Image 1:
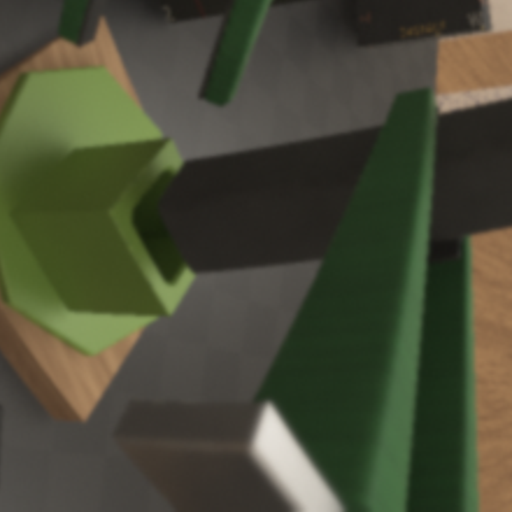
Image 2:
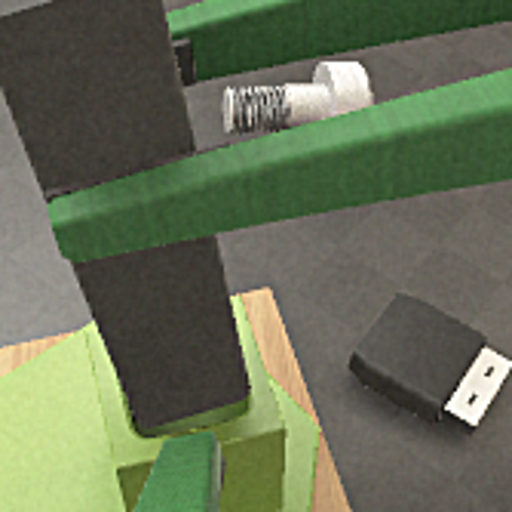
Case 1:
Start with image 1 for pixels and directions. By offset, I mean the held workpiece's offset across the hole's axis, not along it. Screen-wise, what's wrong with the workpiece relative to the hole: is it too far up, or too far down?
It's too far up on the screen.
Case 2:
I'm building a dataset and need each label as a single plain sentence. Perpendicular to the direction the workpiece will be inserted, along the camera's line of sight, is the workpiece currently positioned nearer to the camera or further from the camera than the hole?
It is positioned nearer to the camera.
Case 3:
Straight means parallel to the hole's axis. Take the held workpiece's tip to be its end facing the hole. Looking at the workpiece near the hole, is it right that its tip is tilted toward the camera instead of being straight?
Yes
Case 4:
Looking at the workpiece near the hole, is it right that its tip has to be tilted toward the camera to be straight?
No
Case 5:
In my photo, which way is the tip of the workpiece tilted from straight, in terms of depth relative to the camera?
Toward the camera
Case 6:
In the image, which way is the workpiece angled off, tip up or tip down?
Tip down
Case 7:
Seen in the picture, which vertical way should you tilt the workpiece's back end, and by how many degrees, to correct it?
Down, 3°
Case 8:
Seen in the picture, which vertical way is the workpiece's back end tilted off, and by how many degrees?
Up, 3°
